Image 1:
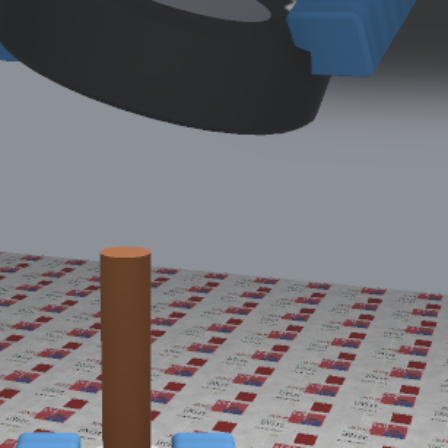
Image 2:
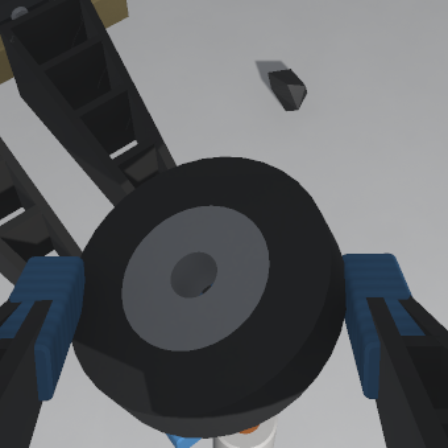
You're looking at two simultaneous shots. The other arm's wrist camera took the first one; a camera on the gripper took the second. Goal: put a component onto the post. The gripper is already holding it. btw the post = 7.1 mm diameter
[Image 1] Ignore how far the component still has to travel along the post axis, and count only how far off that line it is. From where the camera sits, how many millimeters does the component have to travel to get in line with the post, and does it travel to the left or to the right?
4.1 mm, to the left

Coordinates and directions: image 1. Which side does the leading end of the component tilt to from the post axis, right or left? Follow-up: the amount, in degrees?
left, 15.0 degrees

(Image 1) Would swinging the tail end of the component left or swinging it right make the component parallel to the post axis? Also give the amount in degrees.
left, 15.0 degrees

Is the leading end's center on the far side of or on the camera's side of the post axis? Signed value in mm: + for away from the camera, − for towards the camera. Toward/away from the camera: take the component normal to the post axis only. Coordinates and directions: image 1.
-3.7

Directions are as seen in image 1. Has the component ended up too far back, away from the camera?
No

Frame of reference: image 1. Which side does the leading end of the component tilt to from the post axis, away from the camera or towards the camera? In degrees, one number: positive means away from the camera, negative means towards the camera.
14.7

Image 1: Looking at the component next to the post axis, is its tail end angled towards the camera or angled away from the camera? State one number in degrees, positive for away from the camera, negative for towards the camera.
-14.7
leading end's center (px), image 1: (155, 66)
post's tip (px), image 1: (125, 251)
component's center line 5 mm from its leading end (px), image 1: (166, 27)
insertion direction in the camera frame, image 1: [0.00, 0.97, 0.25]
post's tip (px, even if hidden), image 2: (248, 363)
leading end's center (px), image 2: (217, 303)
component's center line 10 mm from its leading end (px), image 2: (194, 275)
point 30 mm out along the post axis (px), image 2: (253, 292)
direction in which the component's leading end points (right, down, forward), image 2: [0.36, 0.58, 0.73]
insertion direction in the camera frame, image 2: [0.00, 0.59, 0.81]
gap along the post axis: 25.0 mm
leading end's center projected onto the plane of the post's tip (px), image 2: (218, 361)
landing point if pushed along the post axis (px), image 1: (155, 257)
